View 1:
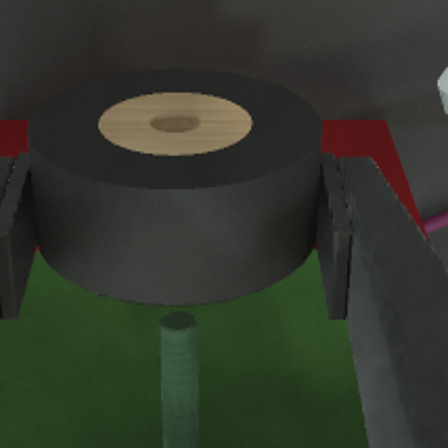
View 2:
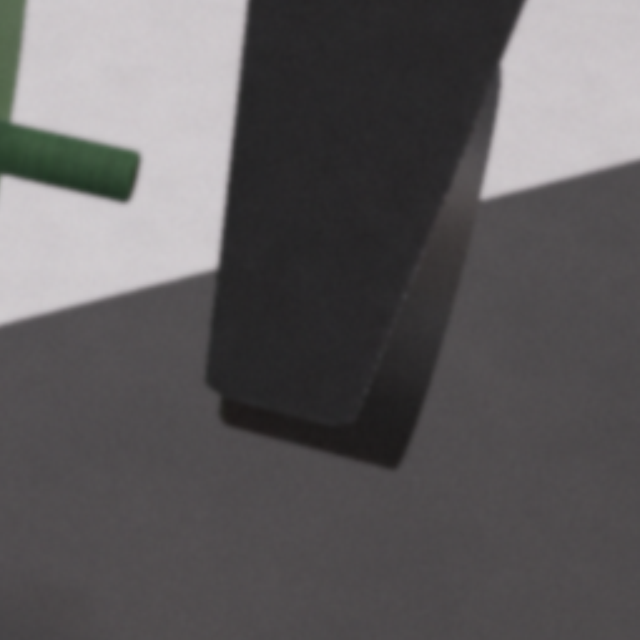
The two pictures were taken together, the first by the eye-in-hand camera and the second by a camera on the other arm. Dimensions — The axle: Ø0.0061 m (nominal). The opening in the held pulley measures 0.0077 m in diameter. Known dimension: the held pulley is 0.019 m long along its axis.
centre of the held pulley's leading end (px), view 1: (177, 232)
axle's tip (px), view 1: (178, 320)
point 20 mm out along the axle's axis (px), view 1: (177, 211)
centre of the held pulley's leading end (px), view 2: (267, 228)
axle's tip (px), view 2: (135, 178)
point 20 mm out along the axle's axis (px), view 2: (319, 220)
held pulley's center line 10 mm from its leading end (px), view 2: (360, 250)
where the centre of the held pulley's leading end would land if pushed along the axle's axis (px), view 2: (132, 196)
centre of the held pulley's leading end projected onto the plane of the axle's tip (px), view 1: (178, 312)
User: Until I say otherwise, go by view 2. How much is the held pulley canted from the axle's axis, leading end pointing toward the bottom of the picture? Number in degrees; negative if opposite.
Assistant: 0
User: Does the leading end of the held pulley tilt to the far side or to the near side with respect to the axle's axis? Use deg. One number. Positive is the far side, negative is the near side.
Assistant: 0
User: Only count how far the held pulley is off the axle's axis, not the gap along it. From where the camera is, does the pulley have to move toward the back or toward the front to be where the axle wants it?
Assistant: front
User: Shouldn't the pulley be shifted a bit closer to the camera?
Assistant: Yes
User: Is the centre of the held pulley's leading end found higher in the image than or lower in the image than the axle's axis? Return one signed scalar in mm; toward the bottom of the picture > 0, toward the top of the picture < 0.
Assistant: 2.0
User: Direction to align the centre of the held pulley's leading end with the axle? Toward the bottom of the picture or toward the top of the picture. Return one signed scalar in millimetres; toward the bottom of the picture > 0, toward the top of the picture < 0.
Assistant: -2.0
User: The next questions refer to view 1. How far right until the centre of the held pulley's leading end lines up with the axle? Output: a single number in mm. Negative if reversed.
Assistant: 0.1
